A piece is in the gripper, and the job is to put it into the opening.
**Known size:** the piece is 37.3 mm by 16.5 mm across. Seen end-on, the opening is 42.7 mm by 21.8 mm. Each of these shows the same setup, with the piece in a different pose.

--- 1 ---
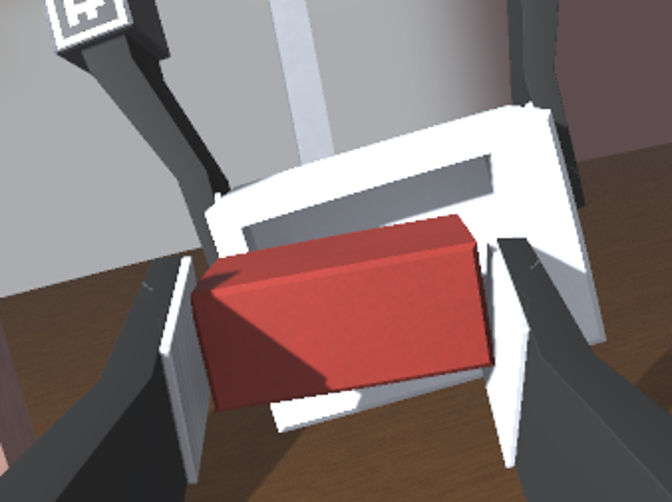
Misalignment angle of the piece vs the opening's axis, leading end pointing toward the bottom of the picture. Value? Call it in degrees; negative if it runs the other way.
0
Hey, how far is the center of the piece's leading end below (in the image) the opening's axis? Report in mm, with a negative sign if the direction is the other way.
3.7
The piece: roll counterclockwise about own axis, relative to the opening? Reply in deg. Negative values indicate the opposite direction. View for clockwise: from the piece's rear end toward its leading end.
-6
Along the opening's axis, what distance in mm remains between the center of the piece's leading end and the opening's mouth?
Unclear from nearly end-on: roughly 6 to 21 mm. A side view would help.

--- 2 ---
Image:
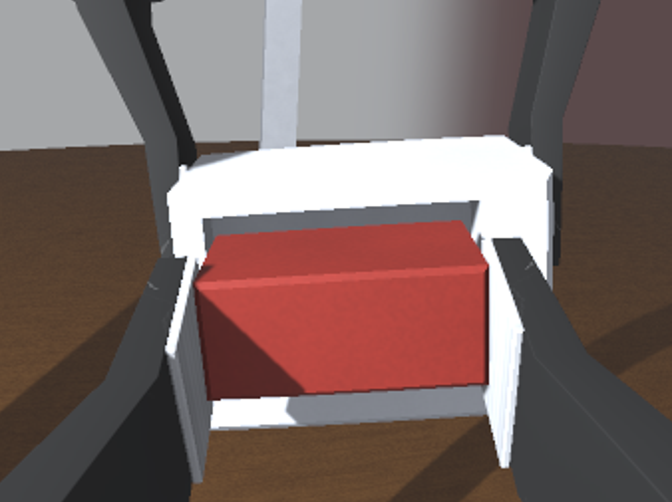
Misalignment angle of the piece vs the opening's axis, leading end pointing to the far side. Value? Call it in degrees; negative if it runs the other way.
0
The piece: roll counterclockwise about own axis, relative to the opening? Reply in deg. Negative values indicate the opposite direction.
0
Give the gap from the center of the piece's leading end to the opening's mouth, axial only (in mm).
0.3
